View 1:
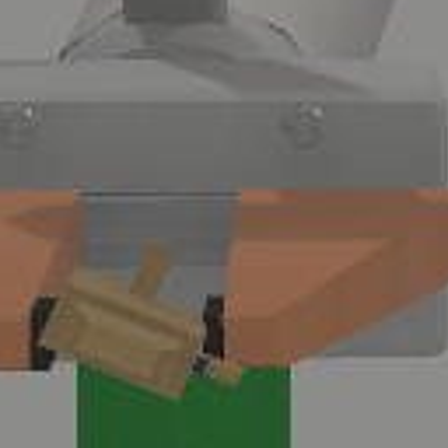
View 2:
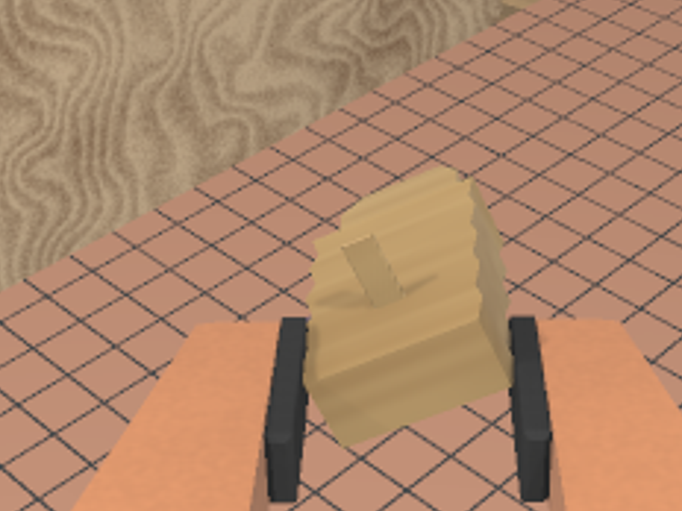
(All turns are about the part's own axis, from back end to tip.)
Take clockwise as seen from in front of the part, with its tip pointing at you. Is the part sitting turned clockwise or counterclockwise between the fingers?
Clockwise

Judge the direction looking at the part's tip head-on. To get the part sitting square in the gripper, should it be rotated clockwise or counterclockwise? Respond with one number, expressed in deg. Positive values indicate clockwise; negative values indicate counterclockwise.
-24
